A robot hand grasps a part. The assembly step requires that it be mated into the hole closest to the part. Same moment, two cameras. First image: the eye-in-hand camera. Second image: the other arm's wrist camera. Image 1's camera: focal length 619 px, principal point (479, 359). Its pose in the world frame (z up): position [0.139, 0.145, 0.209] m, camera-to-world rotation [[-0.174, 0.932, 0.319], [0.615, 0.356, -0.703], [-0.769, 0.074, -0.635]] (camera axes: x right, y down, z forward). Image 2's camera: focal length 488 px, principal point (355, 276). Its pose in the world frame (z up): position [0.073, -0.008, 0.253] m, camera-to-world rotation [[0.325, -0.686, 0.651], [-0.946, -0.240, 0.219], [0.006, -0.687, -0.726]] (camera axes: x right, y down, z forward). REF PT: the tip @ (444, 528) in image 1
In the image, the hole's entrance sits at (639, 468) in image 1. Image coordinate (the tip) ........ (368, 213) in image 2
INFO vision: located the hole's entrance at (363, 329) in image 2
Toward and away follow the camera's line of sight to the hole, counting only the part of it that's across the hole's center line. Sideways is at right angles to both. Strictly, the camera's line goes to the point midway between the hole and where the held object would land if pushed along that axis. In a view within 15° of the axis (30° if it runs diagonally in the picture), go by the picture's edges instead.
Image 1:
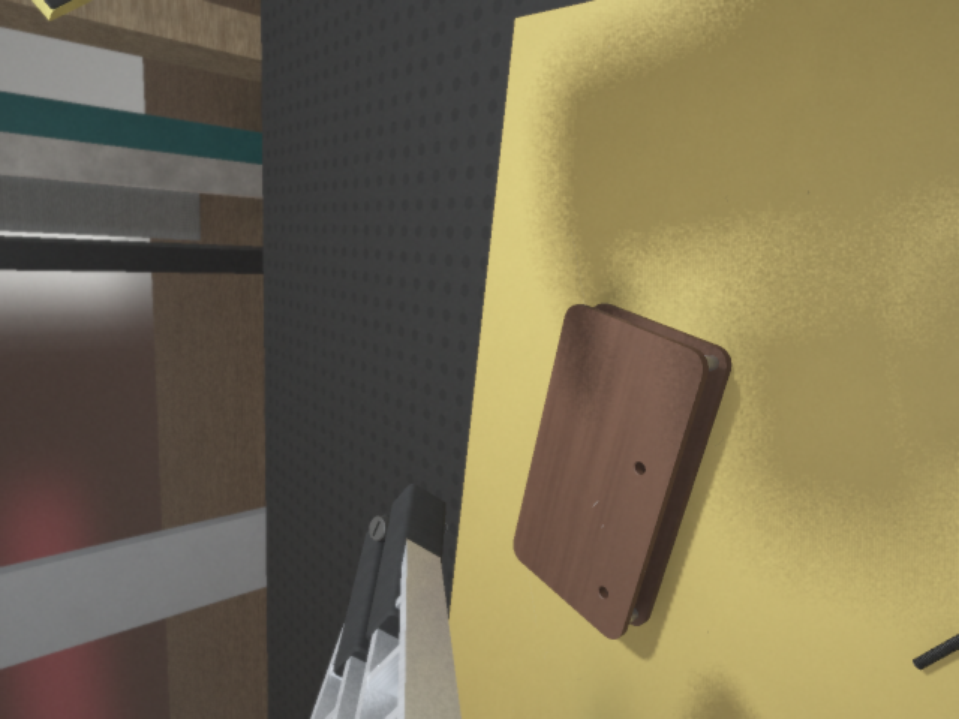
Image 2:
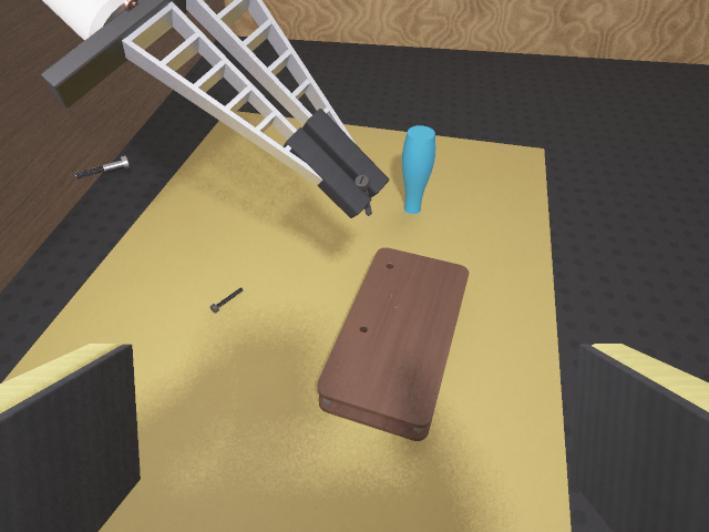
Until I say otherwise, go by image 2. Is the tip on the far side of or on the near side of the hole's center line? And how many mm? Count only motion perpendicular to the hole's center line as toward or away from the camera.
far side, 0.3 mm

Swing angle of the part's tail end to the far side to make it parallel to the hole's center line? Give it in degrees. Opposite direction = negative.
16

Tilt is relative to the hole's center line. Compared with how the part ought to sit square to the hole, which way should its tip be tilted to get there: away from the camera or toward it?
Toward it
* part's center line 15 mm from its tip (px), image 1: (402, 528)
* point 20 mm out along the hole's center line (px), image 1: (602, 480)
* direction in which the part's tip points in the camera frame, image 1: [0.64, 0.20, 0.74]
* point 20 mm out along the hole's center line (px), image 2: (364, 306)
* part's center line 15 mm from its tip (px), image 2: (364, 192)
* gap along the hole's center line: 83.4 mm
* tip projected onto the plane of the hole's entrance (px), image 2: (365, 328)
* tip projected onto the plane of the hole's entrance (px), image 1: (637, 469)
